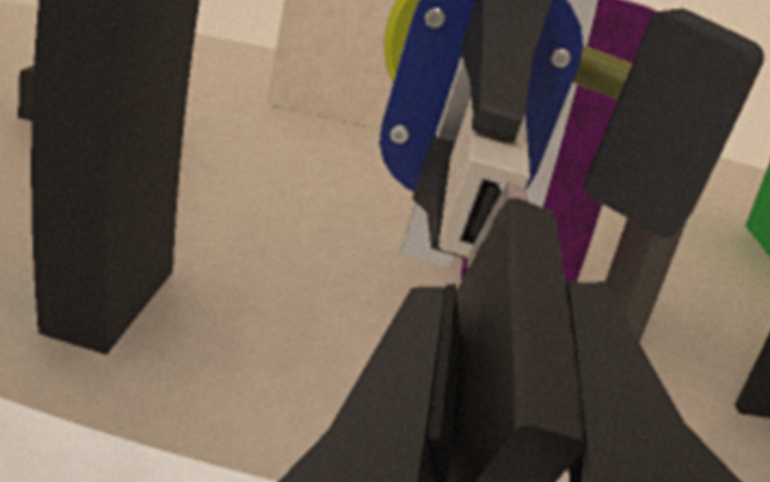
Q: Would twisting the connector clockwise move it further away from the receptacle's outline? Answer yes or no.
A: Yes

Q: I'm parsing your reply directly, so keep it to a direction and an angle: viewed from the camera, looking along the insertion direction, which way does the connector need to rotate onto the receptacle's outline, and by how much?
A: counterclockwise 7°

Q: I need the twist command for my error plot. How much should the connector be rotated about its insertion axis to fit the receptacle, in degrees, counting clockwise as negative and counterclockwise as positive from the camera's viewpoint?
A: 7°

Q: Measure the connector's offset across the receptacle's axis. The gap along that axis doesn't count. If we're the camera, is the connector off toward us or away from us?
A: toward us

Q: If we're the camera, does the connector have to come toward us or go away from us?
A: away from us

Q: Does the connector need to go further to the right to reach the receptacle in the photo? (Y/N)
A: N
